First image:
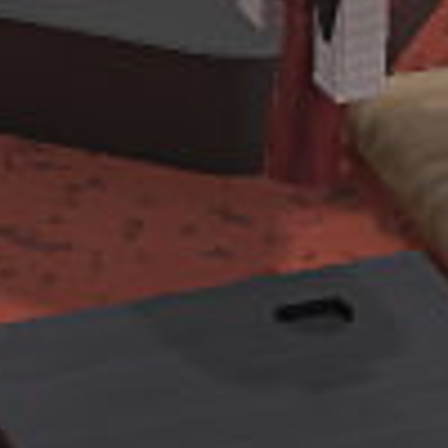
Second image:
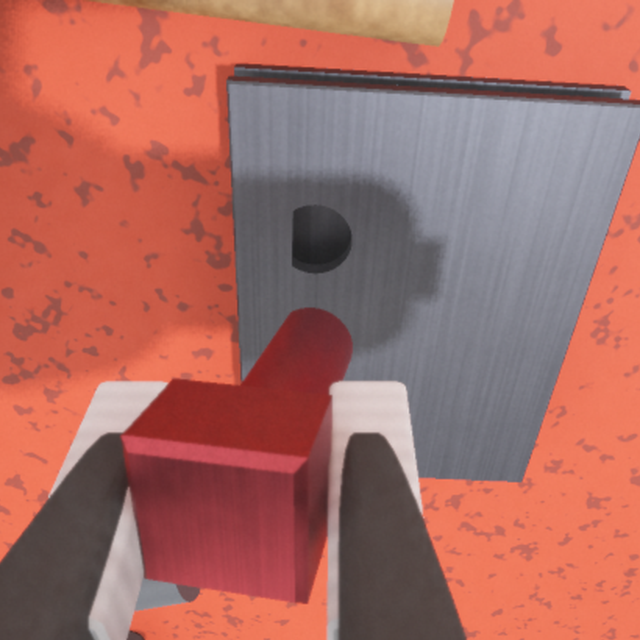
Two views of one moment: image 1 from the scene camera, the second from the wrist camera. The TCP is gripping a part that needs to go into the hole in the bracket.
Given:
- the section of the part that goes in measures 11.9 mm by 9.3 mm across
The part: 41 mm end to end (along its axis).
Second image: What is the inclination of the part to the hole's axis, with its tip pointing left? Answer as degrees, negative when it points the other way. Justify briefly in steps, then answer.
Tip at (313, 345)
30 mm back along its center line: (252, 459)
If it were straight, that would be at (303, 503)
The difference has a component of 53.0 px left
At about 9.35 px/mm, that's 53.0 / 9.35 = 5.7 mm
Its rear end leans asin(5.7 / 30) = 11° that way, so its tip points right
Final answer: -11

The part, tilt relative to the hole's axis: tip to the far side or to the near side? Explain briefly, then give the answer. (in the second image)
Tip at (313, 345)
30 mm back along its center line: (252, 459)
If it were straight, that would be at (303, 503)
The difference has a component of 33.6 px to the near side
At about 6.38 px/mm, that's 33.6 / 6.38 = 5.3 mm
Its rear end leans asin(5.3 / 30) = 10° that way, so its tip points to the far side
Final answer: far side

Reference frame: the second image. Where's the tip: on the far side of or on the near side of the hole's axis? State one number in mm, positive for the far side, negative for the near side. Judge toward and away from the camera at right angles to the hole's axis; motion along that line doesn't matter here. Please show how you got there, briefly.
The second image: tip at (313, 345), hole at (314, 240)
The first image: tip at (300, 176), hole at (313, 313)
Let g be the gap along the axis, d the offset away from the second image's camera, and s the offset to the right in the second image
s ≈ 0.8 mm
In the second image it looks 15.1 mm out along the axis: 0.44 g + 0.9 d - 0.01 s = 15.1
In the first image it looks 21.5 mm out along the axis: 0.86 g - 0.2 d - 0.47 s = 21.5
Solving: g = 26.3 mm, d = 3.9 mm
Final answer: +3.9

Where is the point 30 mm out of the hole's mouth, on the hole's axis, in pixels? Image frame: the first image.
(322, 150)

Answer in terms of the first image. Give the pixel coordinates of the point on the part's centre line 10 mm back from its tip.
(308, 115)

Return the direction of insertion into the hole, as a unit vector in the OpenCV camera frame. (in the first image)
[0.01, 0.83, 0.56]

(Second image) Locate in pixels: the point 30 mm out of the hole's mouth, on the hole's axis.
(307, 336)

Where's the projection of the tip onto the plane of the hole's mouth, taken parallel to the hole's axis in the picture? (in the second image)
(318, 261)

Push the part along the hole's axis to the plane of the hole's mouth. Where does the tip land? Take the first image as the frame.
(293, 320)
